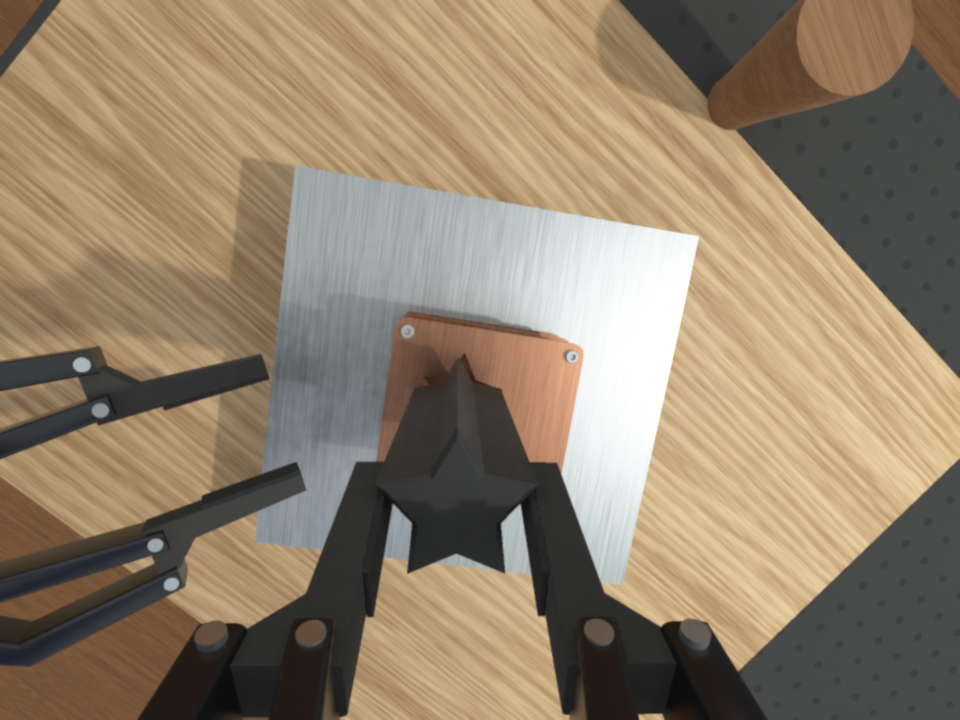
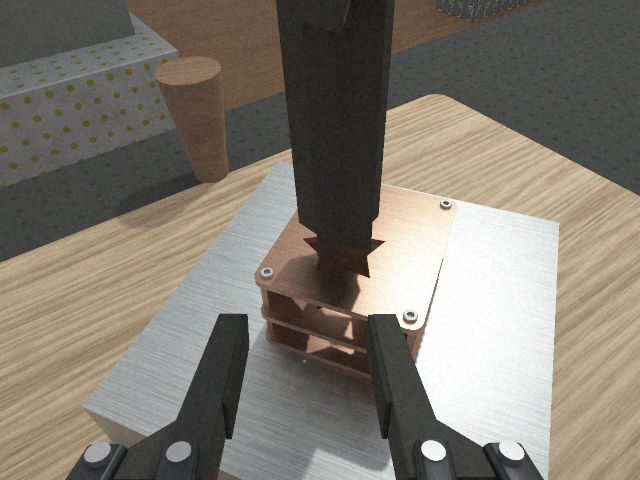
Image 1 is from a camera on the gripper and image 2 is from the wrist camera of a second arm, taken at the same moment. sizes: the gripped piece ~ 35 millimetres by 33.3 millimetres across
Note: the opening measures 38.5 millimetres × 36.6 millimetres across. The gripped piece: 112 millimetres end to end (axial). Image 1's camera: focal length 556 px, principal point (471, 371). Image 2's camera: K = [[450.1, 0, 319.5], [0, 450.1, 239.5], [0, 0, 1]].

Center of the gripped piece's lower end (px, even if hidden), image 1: (457, 401)
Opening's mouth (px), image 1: (457, 398)
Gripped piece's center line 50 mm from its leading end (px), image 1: (457, 433)
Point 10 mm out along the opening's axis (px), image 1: (458, 403)
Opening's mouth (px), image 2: (343, 249)
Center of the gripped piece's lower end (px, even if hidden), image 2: (340, 230)
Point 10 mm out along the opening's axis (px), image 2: (343, 233)
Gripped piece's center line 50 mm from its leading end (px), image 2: (339, 130)
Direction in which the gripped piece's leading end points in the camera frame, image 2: [0.04, 0.68, 0.73]
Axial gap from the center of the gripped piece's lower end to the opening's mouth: 1.20 cm
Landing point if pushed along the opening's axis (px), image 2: (340, 249)
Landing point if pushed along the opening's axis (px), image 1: (456, 394)

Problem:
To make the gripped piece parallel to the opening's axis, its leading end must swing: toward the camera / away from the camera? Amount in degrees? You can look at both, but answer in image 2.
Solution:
Toward, 2°

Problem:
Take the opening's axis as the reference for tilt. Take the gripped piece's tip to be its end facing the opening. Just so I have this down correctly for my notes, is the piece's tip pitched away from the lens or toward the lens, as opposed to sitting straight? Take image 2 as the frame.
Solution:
Away

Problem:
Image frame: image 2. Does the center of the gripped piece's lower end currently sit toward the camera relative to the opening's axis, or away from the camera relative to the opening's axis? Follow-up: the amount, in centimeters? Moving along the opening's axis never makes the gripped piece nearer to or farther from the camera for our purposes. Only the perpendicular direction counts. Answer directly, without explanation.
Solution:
Toward, 0.02 cm

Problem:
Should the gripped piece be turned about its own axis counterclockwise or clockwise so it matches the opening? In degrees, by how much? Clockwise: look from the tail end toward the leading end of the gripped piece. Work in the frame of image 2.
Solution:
Clockwise, 8°

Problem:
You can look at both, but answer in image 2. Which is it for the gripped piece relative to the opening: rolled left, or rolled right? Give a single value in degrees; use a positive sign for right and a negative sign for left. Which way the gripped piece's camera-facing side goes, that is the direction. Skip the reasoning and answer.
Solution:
8

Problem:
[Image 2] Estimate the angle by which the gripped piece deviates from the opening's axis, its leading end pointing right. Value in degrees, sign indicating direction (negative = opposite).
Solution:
1

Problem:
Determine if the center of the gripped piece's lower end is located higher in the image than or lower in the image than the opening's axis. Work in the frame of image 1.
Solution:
Higher

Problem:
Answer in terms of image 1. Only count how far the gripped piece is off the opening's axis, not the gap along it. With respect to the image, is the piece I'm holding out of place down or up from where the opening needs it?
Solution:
up
